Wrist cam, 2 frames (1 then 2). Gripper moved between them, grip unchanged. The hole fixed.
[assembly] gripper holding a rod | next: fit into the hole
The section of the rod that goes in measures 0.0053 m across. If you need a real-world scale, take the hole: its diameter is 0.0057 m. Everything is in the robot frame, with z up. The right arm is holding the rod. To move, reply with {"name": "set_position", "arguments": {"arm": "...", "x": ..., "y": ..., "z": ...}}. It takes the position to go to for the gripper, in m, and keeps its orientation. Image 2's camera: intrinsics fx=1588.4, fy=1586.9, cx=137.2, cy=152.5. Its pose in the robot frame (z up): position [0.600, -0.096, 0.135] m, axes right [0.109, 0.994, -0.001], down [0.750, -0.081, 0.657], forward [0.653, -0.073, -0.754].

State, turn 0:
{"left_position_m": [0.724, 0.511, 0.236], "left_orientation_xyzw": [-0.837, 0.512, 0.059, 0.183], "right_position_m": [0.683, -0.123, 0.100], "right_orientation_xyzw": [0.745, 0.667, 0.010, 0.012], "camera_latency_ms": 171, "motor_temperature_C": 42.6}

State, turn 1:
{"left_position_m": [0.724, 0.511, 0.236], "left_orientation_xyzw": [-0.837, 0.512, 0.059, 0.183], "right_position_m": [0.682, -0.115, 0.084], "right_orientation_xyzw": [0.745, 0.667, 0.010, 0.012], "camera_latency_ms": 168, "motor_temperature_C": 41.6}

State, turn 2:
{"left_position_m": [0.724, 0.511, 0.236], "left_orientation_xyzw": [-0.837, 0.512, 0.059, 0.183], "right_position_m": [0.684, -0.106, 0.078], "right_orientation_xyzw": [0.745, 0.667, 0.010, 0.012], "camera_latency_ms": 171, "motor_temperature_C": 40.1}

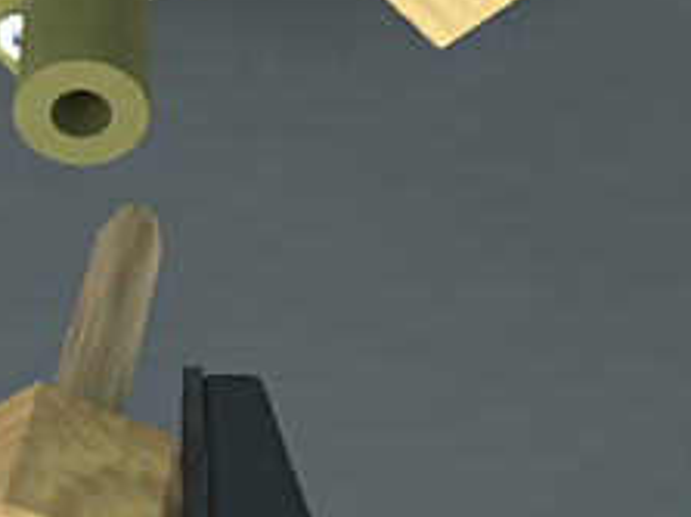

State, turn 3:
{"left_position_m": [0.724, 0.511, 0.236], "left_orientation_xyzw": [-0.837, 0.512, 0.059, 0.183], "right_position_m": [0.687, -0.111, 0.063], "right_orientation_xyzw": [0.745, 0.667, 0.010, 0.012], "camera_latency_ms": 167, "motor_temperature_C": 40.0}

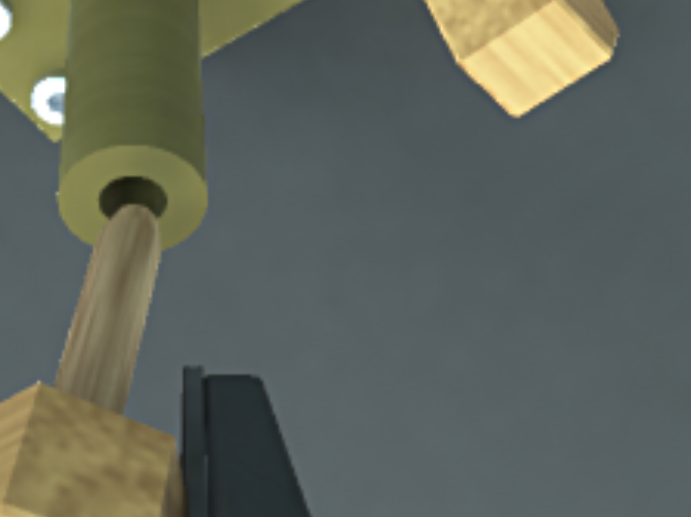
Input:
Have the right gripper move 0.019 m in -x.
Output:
{"name": "set_position", "arguments": {"arm": "right", "x": 0.668, "y": -0.111, "z": 0.063}}
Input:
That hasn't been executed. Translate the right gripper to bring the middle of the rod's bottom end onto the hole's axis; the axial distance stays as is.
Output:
{"name": "set_position", "arguments": {"arm": "right", "x": 0.686, "y": -0.111, "z": 0.063}}
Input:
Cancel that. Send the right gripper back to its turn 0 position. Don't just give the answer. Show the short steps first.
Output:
Now at [0.687, -0.111, 0.063]
Move by [-0.004, -0.012, 0.037]
x: 0.687 - 0.004 = 0.683
y: -0.111 - 0.012 = -0.123
z: 0.063 + 0.037 = 0.100
Final answer: {"name": "set_position", "arguments": {"arm": "right", "x": 0.683, "y": -0.123, "z": 0.100}}
